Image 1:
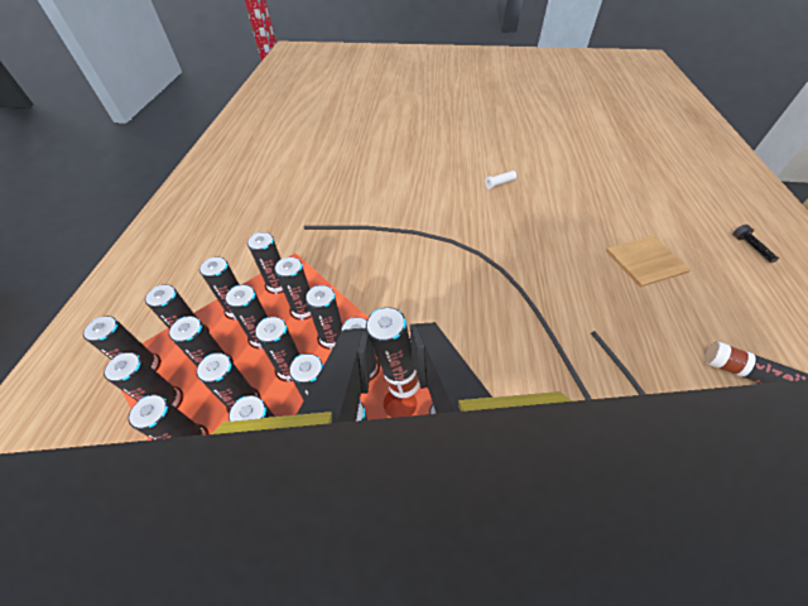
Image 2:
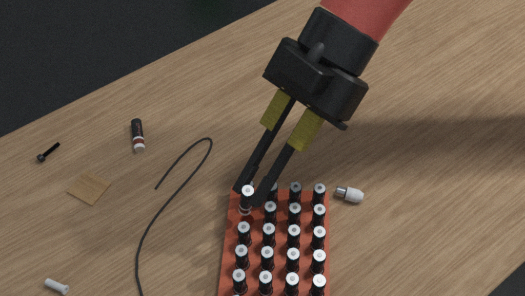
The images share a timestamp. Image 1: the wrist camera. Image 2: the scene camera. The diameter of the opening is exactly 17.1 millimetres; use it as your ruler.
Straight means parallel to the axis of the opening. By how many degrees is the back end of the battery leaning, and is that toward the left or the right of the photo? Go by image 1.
7°, toward the left.

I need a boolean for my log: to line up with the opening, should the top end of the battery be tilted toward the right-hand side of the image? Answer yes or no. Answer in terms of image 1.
yes

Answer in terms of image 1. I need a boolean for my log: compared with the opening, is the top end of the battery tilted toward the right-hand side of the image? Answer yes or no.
no

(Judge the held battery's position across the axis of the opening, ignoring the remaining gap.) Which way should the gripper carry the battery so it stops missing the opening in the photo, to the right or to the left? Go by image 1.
It should carry it to the left.
